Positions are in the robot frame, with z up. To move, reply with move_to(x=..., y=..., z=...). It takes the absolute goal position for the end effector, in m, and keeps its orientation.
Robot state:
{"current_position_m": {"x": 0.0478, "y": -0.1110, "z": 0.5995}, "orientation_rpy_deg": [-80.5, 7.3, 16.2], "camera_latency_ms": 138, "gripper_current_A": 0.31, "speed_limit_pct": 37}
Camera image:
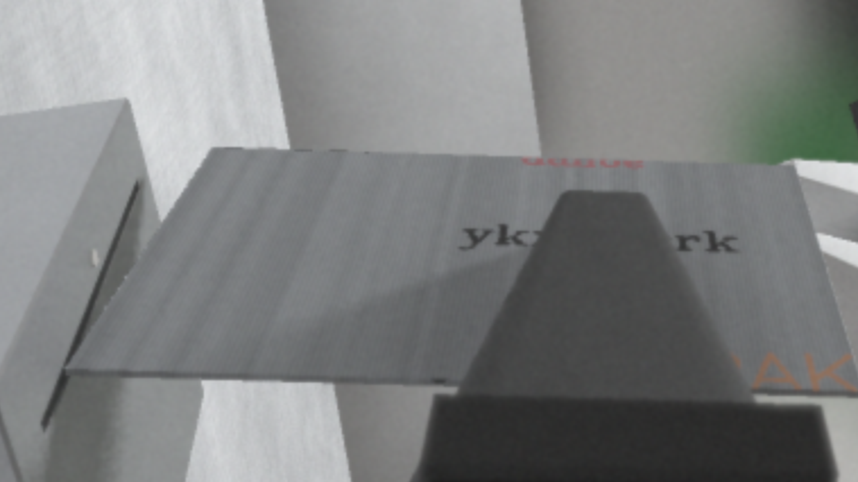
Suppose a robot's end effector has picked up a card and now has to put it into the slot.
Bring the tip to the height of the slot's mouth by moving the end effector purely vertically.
move_to(x=0.0478, y=-0.1110, z=0.5949)
